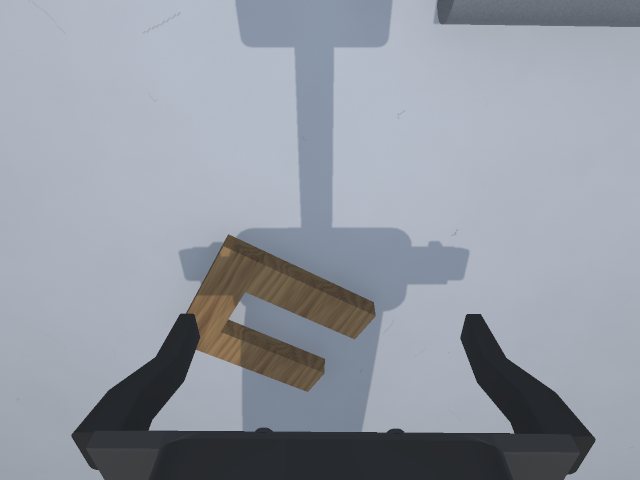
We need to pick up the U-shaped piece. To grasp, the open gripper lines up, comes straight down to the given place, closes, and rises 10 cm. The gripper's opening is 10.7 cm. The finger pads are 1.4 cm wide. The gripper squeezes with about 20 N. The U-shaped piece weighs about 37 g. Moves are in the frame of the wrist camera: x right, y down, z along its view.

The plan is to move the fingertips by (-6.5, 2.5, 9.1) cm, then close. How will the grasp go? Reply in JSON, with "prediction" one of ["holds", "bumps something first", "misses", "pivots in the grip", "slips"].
{"prediction": "holds"}

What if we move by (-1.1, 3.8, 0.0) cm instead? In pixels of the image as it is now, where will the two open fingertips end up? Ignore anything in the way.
(170, 419) and (435, 421)

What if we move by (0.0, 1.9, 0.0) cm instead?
(197, 373) and (462, 374)
